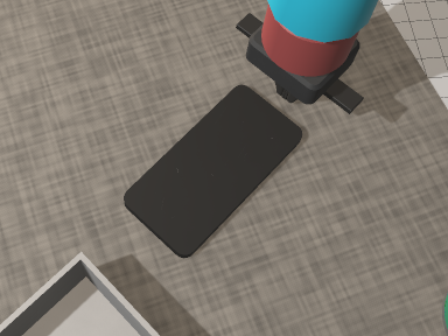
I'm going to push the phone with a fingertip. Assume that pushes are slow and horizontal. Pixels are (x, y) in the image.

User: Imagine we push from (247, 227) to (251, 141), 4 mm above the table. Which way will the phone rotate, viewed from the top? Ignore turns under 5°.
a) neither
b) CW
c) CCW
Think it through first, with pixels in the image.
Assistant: In the image, it goes mostly up.
The center of mass is at (214, 166).
The push's line passes right of the center of mass.
Pushing up, right of the center of mass, turns it counterclockwise.
Answer: c
